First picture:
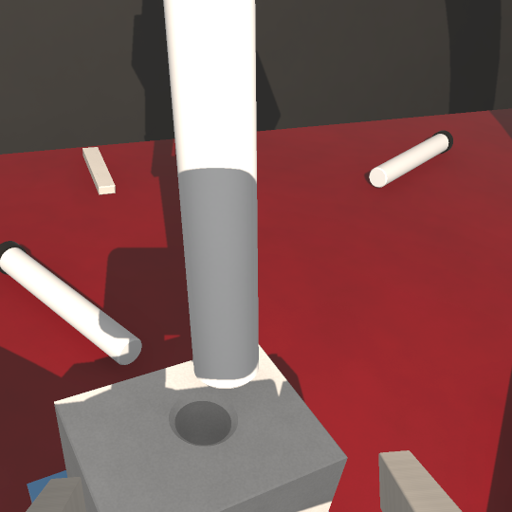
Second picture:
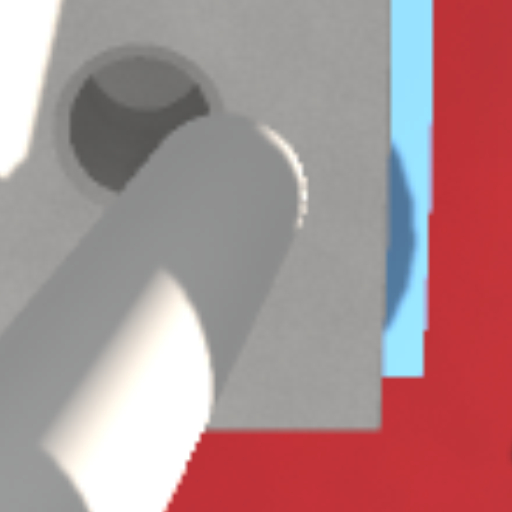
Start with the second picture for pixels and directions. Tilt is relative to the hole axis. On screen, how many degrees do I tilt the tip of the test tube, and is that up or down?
2°, down
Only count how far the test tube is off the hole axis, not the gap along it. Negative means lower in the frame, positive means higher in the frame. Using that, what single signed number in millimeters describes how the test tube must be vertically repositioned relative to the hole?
-1 mm
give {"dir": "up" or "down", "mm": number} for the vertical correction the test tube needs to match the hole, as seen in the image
{"dir": "down", "mm": 1}
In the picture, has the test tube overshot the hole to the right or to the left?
It has overshot to the right.
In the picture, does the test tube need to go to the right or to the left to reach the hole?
It needs to go to the left.
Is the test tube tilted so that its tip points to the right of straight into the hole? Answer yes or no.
yes
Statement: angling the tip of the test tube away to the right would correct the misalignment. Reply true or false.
false
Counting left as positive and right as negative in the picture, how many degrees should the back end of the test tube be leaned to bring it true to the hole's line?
-12°
